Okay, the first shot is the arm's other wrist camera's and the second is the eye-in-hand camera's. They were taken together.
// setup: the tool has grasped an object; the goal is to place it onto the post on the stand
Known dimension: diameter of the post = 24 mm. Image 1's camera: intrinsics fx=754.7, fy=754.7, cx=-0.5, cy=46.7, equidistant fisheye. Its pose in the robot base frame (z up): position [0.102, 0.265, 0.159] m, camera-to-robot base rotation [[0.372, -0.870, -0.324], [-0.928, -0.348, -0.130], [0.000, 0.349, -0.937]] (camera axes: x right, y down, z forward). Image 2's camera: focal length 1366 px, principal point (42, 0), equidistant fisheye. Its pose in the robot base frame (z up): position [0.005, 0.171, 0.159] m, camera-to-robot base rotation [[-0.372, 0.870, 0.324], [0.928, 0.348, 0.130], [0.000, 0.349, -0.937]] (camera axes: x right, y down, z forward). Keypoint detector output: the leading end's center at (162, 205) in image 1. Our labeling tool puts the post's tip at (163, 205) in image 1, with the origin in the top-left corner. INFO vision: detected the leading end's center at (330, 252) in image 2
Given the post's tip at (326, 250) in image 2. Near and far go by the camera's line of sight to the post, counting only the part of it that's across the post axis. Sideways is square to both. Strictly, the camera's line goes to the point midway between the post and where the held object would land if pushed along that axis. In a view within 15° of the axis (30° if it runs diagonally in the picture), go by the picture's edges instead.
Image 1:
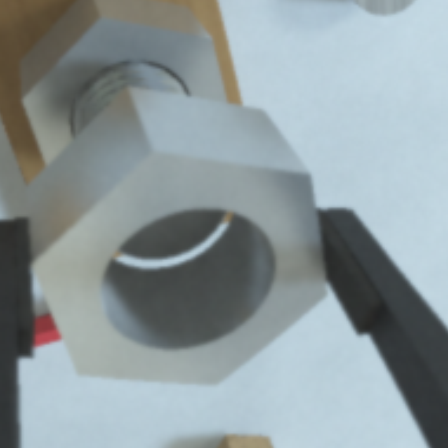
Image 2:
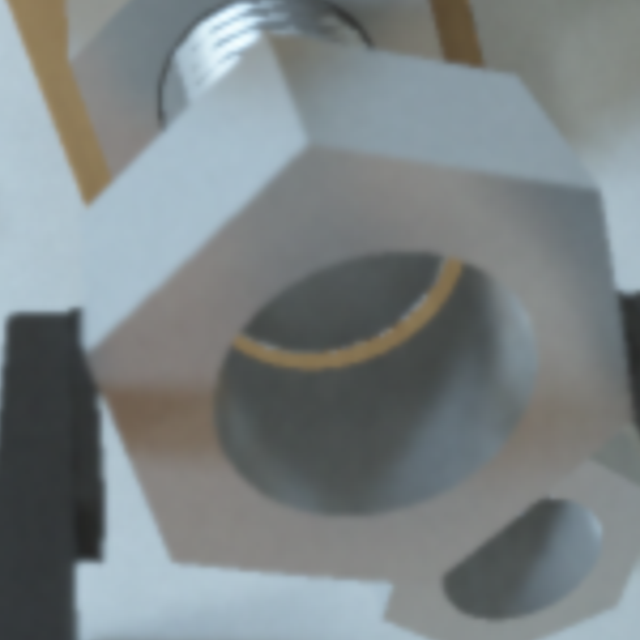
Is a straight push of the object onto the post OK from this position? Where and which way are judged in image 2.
Yes. It's lined up and straight, so slide it straight on.
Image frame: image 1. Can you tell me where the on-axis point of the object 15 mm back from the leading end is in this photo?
(181, 260)
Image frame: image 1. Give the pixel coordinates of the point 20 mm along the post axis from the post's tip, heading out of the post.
(190, 282)
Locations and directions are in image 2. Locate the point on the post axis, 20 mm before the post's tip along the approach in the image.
(374, 386)
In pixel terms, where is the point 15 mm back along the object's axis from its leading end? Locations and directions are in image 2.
(364, 352)
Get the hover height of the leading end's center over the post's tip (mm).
0
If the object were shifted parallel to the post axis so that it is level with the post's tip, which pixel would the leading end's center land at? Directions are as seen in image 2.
(329, 251)
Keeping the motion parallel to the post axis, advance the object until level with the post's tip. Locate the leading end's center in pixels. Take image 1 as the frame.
(161, 204)
